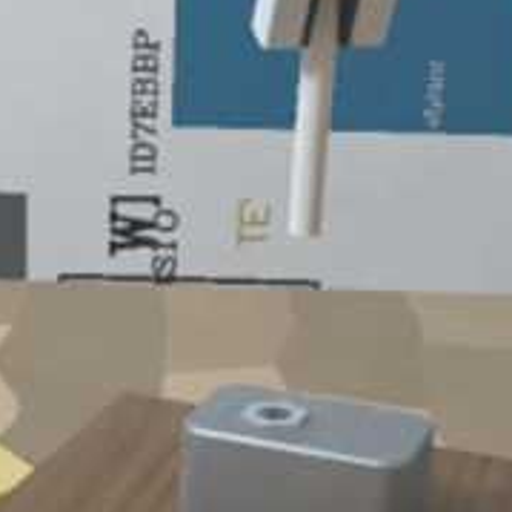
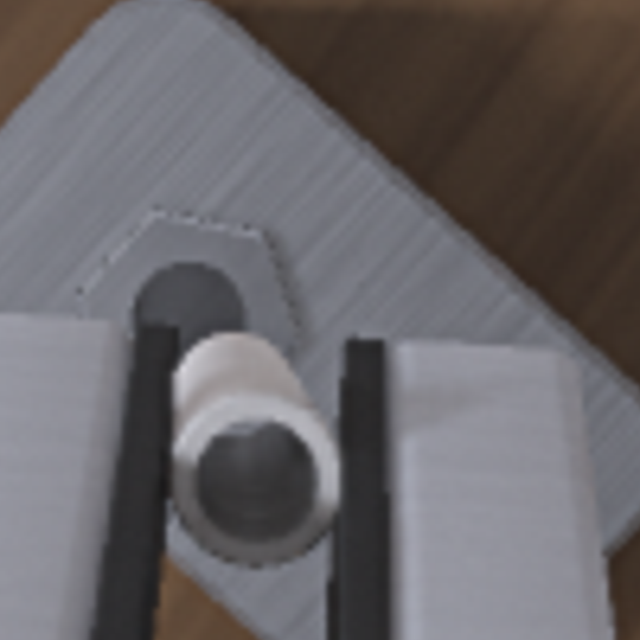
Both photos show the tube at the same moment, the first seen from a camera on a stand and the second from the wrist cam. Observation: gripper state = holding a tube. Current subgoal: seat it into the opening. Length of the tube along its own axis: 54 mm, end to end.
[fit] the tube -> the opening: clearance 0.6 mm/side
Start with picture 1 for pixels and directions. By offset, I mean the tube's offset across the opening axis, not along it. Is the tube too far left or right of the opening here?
right
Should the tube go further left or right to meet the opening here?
left
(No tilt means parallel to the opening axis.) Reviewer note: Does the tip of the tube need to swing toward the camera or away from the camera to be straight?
The tip needs to swing 2° away from the camera.
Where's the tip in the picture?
(304, 232)
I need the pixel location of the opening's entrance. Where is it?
(274, 413)
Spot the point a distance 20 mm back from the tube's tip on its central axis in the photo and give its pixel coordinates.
(311, 140)
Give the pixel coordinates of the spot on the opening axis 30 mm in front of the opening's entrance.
(282, 286)
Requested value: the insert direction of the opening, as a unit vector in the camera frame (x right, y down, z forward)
[-0.02, 0.91, 0.41]
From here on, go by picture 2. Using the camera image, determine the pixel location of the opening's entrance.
(188, 319)
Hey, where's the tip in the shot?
(234, 393)
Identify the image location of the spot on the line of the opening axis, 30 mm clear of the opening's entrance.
(174, 352)
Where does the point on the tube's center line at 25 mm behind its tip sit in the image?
(243, 426)
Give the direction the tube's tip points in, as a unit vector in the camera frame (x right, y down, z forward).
[-0.03, -0.06, 1.00]
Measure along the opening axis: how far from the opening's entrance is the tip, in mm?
42.3 mm
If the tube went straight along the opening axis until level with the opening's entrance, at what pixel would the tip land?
(242, 338)
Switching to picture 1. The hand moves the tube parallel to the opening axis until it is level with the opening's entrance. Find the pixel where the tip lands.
(293, 413)
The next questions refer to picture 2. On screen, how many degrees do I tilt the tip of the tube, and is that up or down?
2°, up
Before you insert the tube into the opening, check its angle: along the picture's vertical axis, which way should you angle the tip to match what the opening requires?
Up
